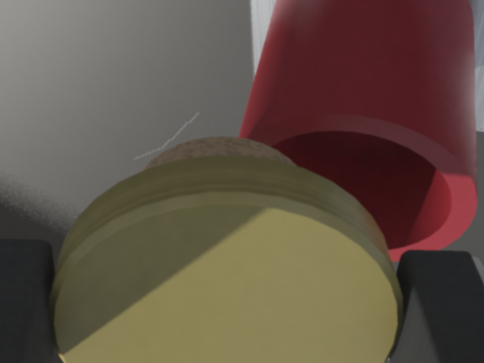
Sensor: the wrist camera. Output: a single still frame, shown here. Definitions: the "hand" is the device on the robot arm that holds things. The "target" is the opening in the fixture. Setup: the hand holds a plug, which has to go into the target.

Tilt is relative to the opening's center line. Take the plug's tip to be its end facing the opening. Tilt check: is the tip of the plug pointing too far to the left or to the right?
left
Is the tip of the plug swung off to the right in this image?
No.
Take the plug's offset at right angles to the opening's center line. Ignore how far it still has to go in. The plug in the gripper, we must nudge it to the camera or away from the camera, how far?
Away from the camera, 5.0 mm.
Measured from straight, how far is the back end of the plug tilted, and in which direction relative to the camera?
16°, toward the camera
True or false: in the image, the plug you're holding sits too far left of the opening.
True
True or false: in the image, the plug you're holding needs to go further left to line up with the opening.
False
